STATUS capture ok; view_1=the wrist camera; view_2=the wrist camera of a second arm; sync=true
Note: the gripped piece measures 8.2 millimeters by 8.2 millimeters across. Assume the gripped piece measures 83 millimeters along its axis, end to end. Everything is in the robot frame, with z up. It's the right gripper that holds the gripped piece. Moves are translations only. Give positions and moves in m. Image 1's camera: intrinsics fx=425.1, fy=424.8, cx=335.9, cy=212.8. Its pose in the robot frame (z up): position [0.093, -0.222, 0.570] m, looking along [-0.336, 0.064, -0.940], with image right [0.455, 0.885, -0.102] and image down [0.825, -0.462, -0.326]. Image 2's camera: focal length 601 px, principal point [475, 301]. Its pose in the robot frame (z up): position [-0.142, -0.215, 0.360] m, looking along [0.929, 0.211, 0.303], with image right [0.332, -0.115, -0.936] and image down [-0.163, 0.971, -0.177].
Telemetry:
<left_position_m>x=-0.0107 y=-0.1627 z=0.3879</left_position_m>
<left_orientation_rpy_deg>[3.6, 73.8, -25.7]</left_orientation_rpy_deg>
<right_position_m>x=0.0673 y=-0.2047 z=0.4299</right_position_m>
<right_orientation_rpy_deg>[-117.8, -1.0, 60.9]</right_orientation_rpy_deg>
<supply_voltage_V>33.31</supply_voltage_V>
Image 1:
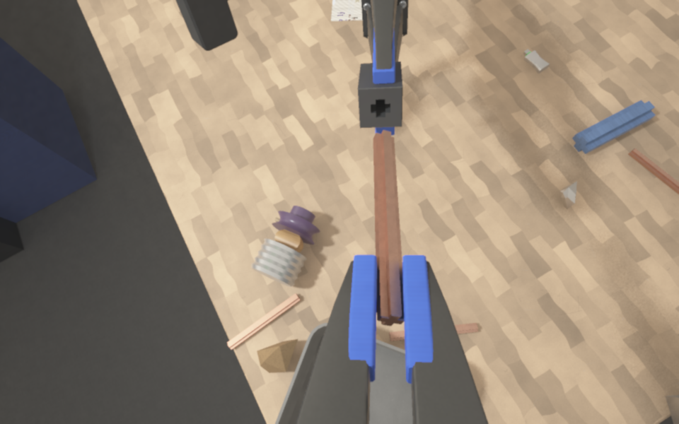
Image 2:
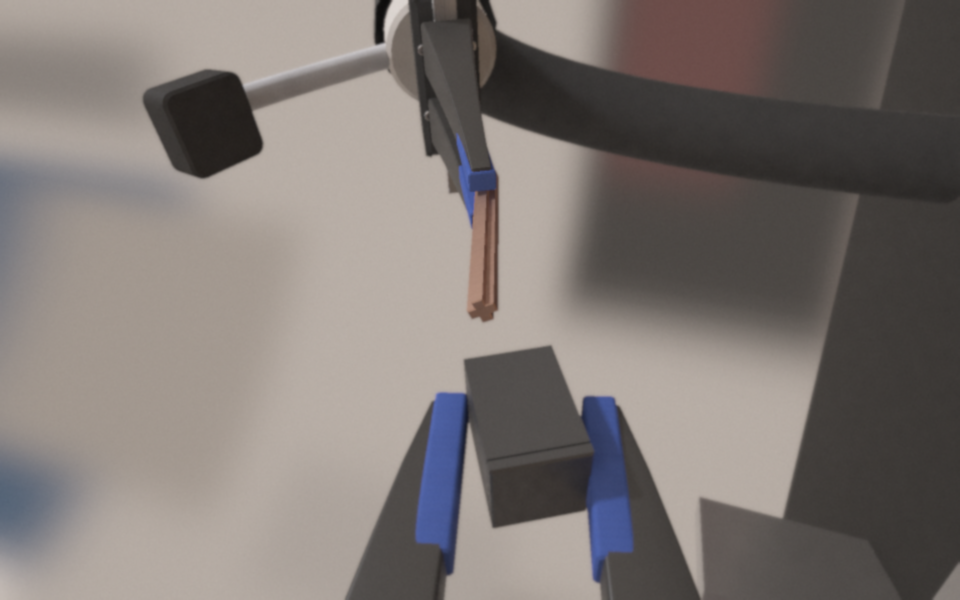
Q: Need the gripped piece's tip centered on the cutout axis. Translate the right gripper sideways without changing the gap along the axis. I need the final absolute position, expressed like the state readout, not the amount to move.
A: x=0.0669 y=-0.2063 z=0.4291
